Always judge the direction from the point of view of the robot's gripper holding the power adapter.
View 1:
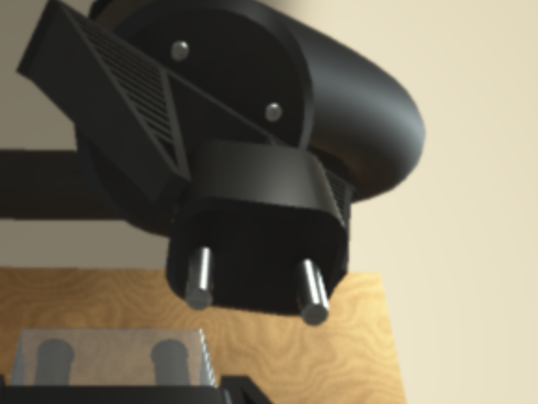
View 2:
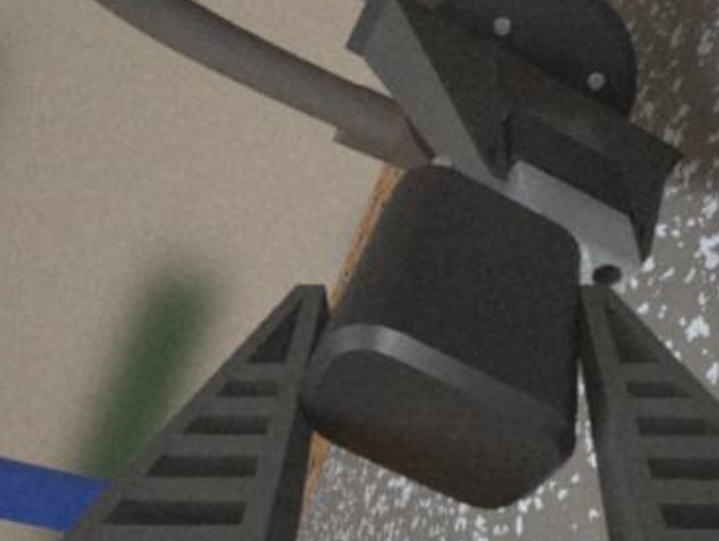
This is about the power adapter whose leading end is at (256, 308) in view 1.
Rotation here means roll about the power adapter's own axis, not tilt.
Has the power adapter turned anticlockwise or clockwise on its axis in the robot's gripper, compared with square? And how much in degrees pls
clockwise, 26.6 degrees

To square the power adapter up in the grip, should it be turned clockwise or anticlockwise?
anticlockwise
